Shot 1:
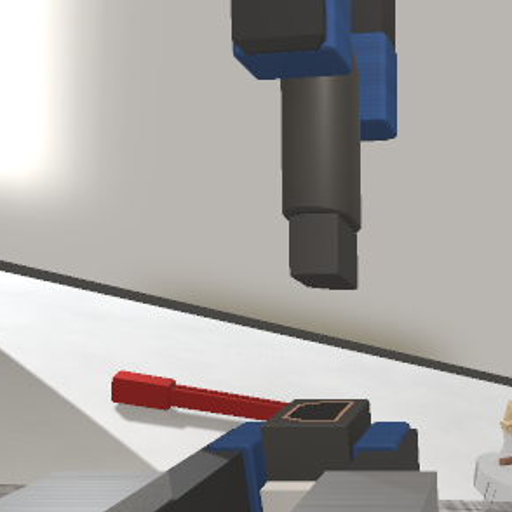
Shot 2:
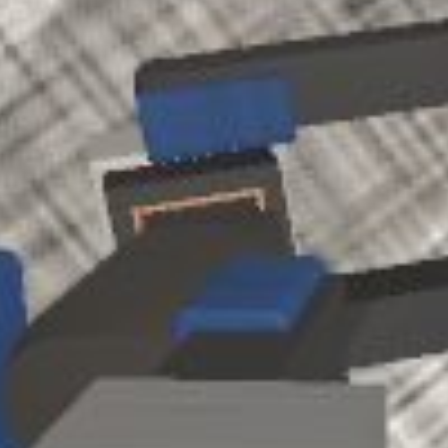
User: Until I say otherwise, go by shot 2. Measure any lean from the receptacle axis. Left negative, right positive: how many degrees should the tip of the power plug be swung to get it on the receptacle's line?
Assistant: -17.3°
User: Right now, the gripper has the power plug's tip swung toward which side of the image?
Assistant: Right
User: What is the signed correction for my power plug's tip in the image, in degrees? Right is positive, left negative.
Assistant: -17.3°
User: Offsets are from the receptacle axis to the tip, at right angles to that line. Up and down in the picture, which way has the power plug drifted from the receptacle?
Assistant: Up
